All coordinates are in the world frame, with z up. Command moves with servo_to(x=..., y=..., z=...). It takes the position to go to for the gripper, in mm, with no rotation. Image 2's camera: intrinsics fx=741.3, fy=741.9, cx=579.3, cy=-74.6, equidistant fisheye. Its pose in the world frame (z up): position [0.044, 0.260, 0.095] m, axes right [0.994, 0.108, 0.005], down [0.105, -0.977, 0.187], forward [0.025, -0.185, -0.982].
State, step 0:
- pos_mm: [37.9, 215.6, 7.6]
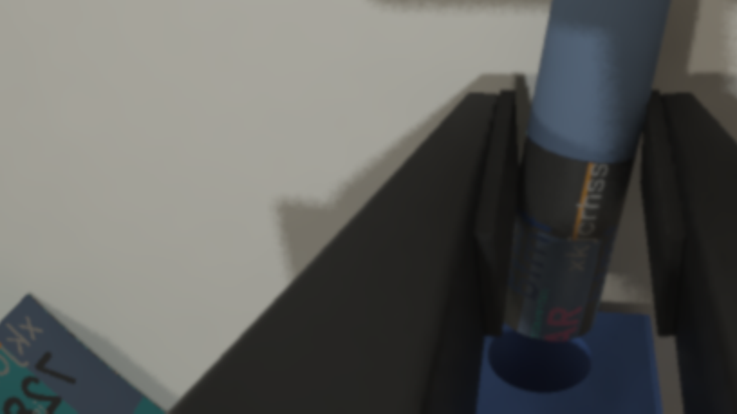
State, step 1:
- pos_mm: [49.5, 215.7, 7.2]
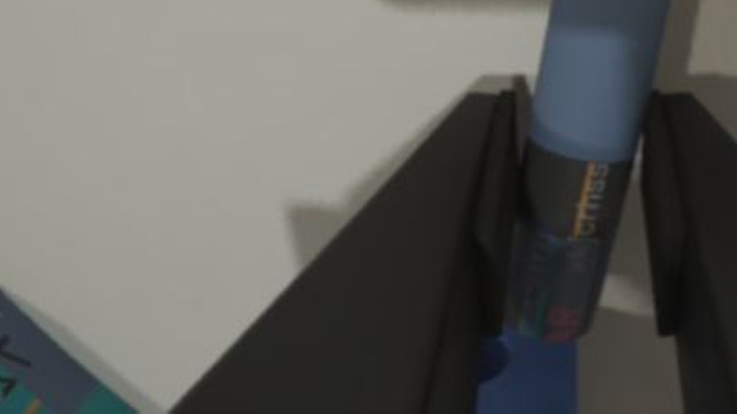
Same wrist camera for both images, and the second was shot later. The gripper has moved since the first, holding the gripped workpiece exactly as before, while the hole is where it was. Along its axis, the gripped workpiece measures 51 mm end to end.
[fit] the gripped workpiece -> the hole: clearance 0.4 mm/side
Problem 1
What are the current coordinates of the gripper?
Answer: [49.5, 215.7, 7.2]
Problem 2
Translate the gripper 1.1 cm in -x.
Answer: servo_to(x=38.5, y=215.7, z=7.2)
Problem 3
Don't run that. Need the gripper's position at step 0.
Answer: [37.9, 215.6, 7.6]
